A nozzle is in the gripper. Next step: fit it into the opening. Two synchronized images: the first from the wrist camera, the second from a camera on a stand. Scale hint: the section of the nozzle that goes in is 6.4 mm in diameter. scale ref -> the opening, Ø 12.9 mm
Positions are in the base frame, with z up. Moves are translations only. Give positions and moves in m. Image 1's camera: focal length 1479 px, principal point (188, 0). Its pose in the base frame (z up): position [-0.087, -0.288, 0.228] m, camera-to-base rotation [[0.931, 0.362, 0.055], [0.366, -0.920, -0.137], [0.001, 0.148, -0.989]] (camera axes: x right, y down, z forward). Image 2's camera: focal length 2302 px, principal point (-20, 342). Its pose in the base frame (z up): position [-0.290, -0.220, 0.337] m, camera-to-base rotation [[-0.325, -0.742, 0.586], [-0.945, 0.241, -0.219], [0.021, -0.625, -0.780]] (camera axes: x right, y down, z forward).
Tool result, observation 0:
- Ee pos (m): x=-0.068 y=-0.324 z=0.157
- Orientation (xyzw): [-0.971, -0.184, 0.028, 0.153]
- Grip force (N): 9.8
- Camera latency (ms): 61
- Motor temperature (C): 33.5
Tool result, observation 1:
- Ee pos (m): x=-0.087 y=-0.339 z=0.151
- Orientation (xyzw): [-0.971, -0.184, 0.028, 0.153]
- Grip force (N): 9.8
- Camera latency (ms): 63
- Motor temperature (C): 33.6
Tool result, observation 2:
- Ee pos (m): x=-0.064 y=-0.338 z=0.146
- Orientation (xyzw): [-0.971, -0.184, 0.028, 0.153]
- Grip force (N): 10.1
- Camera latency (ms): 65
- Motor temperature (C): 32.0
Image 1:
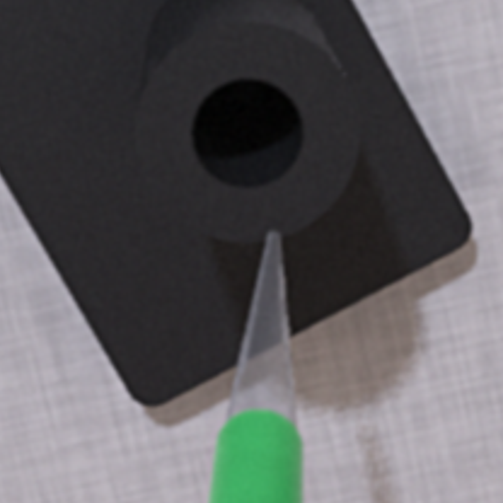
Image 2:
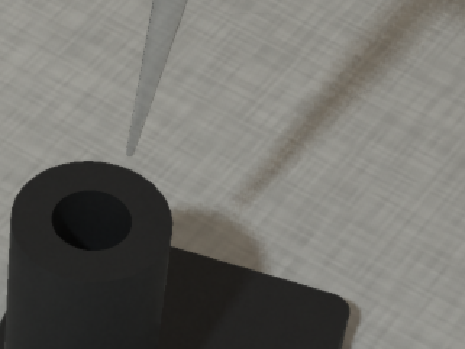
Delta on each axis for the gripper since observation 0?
x=0.004 y=-0.014 z=-0.011

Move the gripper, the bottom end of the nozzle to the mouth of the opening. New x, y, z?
x=-0.070 y=-0.330 z=0.140

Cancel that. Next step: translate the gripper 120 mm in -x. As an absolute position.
x=-0.184 y=-0.338 z=0.146
